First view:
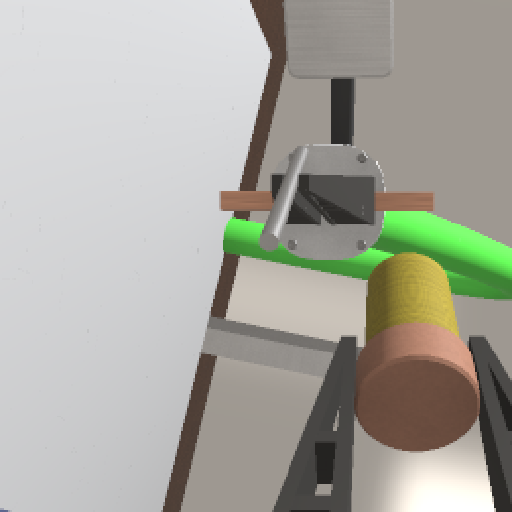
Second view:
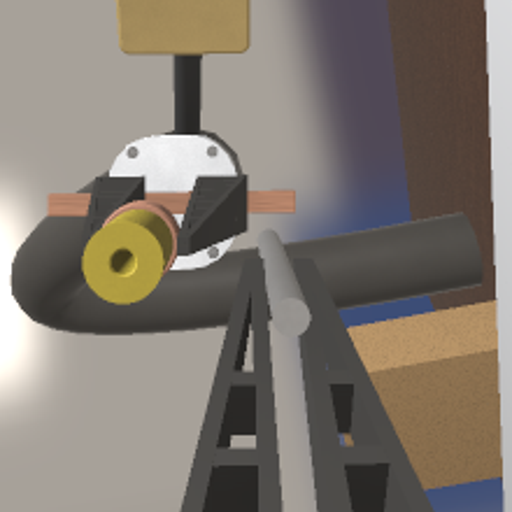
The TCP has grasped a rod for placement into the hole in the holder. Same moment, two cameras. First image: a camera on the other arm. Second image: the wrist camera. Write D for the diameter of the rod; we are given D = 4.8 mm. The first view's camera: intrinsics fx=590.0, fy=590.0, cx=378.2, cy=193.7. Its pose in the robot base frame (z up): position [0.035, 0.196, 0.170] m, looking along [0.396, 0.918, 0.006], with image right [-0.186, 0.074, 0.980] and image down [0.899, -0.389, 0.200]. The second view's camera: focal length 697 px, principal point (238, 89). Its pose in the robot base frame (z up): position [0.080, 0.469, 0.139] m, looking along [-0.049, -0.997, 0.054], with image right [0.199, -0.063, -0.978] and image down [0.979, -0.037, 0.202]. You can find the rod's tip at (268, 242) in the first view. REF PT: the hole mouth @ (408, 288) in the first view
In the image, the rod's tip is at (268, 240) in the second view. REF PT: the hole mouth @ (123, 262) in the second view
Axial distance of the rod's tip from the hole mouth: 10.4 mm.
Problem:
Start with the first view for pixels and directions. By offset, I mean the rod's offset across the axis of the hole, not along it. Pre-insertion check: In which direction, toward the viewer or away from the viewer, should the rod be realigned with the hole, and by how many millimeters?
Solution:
Away from the viewer, 1.6 mm
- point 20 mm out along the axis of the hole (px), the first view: (404, 245)
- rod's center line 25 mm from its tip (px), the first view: (284, 198)
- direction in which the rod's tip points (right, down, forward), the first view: [-0.01, 0.41, -0.91]
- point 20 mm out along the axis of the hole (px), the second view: (107, 281)
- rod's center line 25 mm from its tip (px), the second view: (275, 262)
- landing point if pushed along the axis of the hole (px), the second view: (266, 233)
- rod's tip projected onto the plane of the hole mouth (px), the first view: (260, 265)
